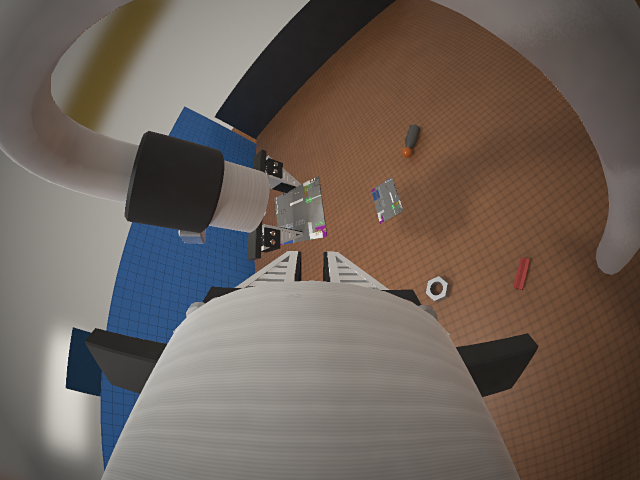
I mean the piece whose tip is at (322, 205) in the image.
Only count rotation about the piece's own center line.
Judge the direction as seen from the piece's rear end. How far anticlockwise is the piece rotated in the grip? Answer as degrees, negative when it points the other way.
-12
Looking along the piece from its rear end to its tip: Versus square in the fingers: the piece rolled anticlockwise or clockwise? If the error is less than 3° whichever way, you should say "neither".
Clockwise
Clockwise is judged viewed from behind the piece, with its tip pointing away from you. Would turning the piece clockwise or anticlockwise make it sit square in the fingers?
Anticlockwise
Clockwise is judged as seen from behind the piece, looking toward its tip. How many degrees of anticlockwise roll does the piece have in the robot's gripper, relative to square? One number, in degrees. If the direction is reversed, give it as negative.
-12
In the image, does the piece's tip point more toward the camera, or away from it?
Toward
